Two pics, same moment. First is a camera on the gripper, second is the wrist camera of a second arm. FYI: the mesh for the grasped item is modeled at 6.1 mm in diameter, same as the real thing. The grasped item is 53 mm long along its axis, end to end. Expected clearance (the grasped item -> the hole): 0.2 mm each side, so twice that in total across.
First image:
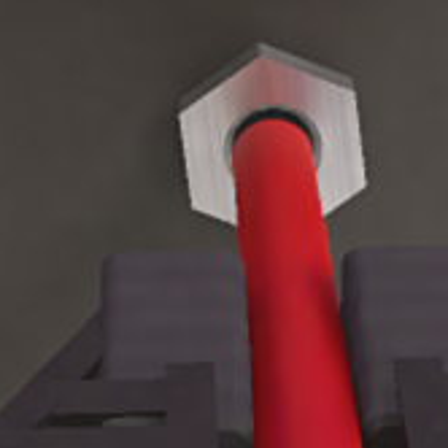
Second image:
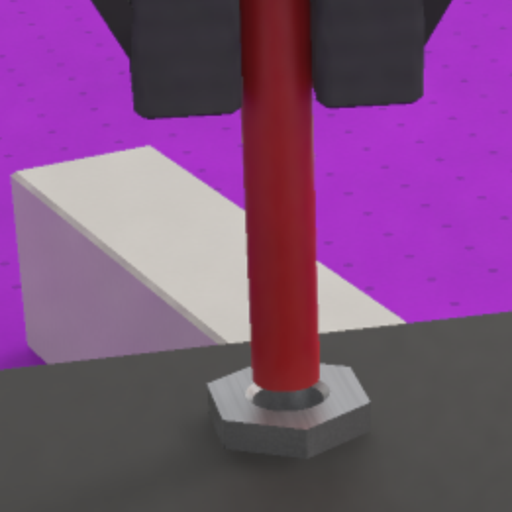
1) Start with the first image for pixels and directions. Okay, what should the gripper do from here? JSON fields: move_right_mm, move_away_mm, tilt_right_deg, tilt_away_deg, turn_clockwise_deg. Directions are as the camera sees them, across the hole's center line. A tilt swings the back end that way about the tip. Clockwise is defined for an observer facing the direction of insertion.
{"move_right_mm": 0.1, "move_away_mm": 0.1, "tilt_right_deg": 0, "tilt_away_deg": 0, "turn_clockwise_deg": 0}
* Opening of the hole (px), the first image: (273, 150)
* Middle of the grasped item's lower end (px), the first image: (272, 157)
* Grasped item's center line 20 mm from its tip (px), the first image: (286, 276)
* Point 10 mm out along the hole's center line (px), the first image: (279, 205)
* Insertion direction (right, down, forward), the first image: [-0.02, -0.24, 0.97]
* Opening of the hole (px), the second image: (287, 392)
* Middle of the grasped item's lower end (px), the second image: (286, 377)
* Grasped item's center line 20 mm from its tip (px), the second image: (278, 161)
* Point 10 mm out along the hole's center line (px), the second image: (284, 288)
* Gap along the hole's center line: 1.5 mm
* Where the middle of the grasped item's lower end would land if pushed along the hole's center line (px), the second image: (286, 392)
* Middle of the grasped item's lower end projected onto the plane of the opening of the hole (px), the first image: (271, 149)
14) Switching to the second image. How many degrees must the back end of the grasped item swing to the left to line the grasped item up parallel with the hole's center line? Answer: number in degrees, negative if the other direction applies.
0
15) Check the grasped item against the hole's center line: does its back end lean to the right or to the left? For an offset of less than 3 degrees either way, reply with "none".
none
